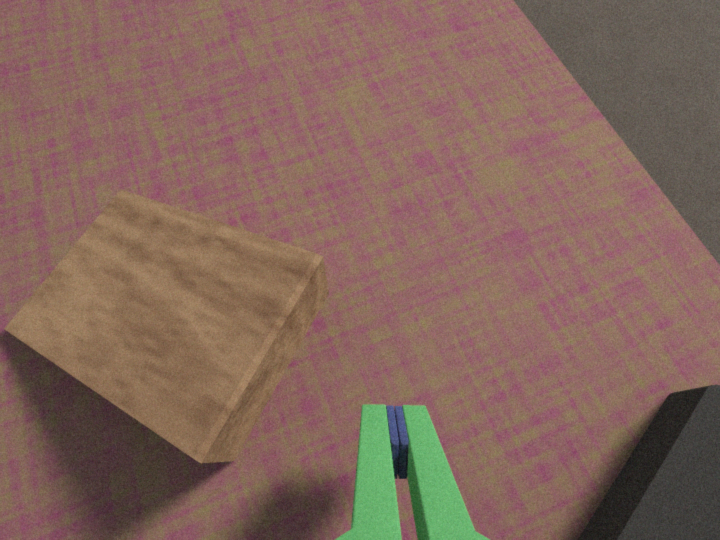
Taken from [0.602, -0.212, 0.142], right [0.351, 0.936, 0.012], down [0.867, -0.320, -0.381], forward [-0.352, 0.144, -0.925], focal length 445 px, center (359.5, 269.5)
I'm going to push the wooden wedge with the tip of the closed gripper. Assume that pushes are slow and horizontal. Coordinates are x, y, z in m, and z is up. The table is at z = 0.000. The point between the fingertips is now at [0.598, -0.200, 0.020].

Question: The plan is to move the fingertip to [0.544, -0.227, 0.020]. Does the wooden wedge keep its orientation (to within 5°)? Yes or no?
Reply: No
